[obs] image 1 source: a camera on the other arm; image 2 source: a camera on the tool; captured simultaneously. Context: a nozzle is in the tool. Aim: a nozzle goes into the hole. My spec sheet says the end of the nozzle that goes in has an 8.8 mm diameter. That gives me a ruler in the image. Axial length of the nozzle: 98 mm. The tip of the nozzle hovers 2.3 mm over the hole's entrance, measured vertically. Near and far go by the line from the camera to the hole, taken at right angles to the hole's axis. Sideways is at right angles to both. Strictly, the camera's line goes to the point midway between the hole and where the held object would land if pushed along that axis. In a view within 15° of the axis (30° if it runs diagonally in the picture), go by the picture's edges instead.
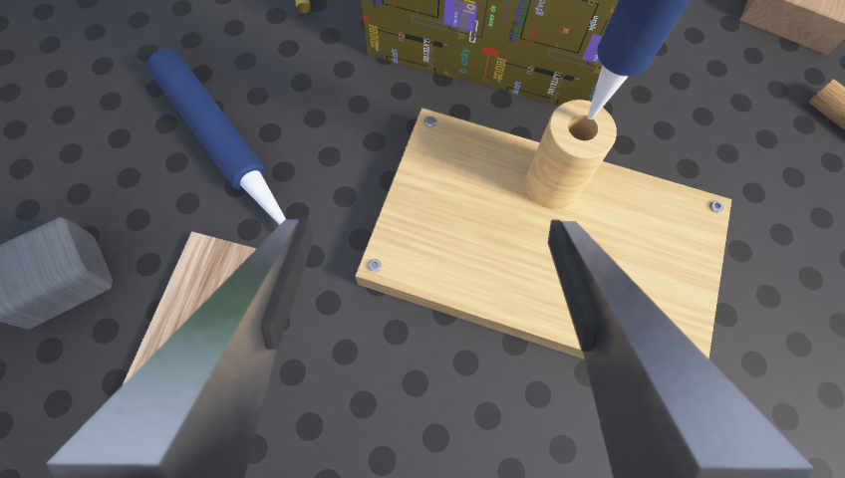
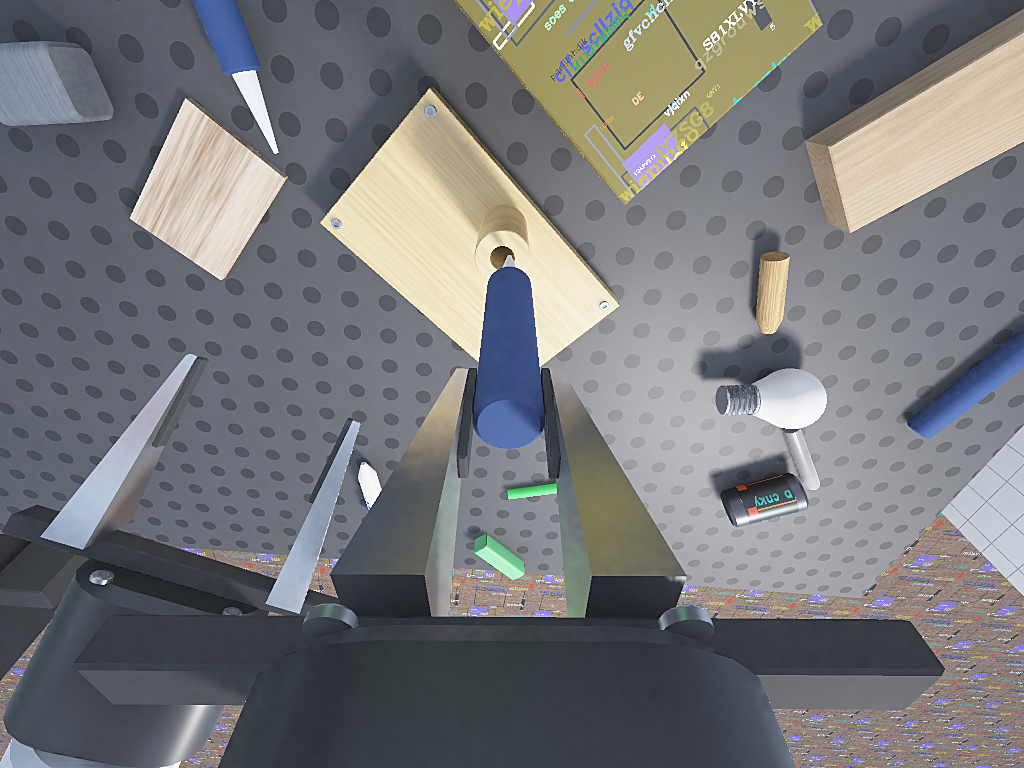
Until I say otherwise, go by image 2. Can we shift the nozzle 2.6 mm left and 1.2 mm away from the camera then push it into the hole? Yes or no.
Yes. It's already straight, so go ahead.
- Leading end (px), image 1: [590, 117]
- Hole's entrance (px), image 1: [583, 127]
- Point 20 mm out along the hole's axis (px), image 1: [603, 88]
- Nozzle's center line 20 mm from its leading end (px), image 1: [611, 76]
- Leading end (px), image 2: [509, 257]
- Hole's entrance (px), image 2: [502, 258]
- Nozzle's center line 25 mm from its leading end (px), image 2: [509, 282]
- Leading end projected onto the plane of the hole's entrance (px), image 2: [509, 255]
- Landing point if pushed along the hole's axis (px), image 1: [587, 121]

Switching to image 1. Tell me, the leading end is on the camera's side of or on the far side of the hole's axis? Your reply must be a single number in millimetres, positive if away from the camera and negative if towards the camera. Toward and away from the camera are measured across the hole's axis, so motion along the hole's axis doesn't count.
+2.9
